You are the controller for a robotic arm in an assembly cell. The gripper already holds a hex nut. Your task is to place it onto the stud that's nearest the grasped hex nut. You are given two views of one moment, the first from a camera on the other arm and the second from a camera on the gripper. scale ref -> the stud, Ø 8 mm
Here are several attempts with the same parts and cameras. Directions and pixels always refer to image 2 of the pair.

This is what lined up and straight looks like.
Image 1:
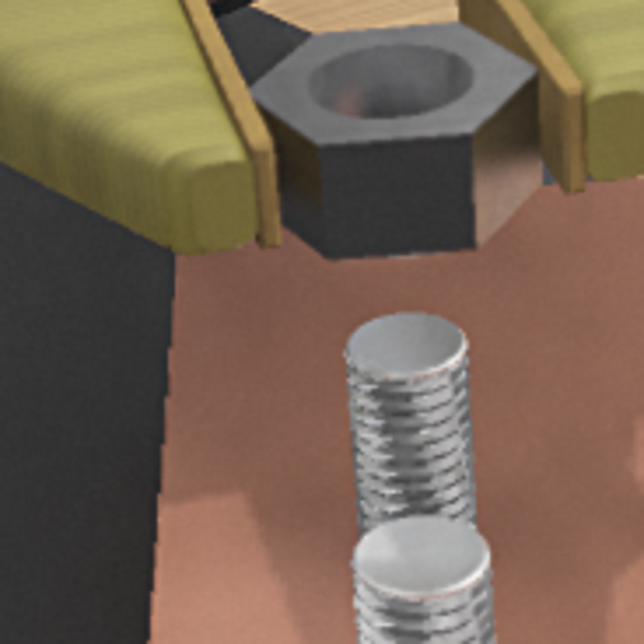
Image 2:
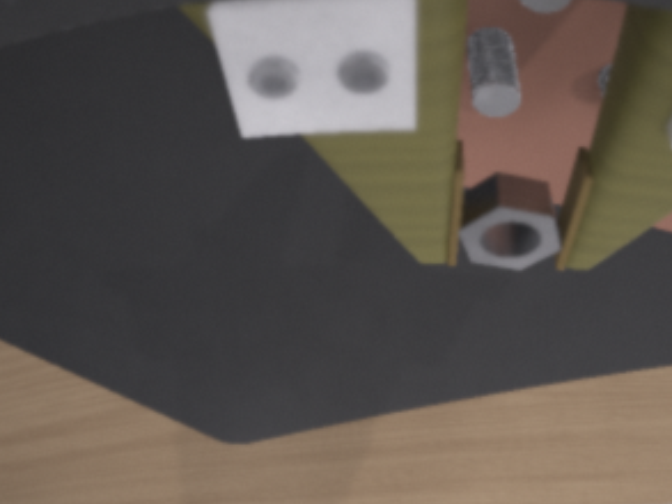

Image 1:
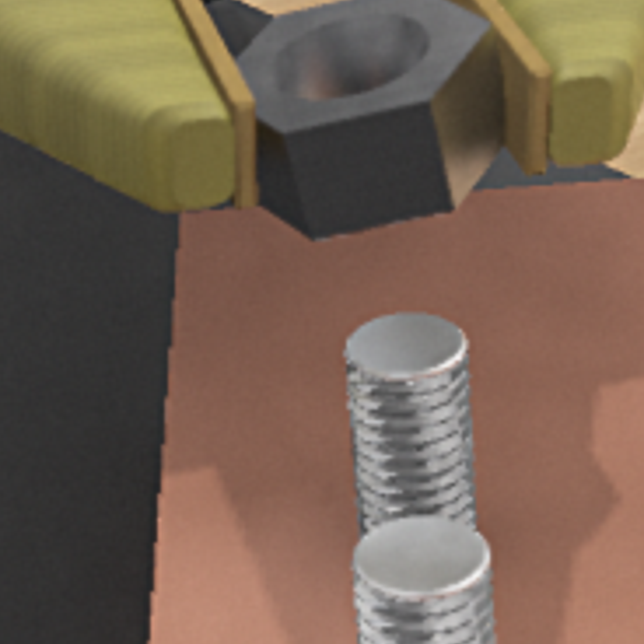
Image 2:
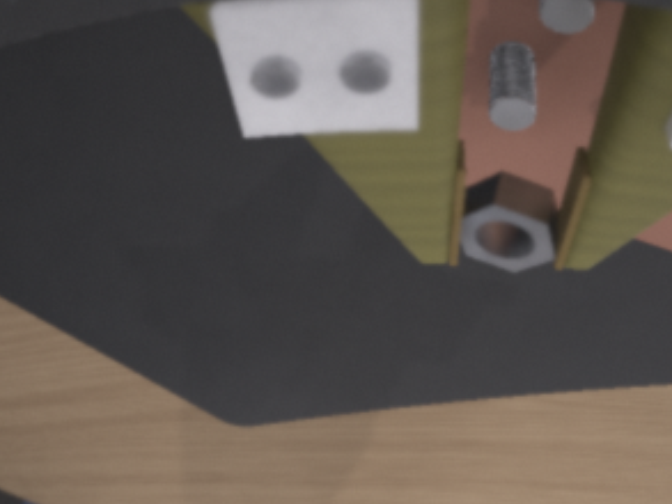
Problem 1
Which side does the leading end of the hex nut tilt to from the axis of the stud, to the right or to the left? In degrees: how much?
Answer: right, 9 degrees
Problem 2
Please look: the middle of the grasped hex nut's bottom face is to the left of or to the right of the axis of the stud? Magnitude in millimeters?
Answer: right, 0.2 mm
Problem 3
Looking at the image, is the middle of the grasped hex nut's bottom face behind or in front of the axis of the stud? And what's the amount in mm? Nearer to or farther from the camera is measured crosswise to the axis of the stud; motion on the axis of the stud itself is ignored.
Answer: in front, 3.2 mm
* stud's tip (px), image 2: (512, 115)
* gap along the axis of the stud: 23.1 mm
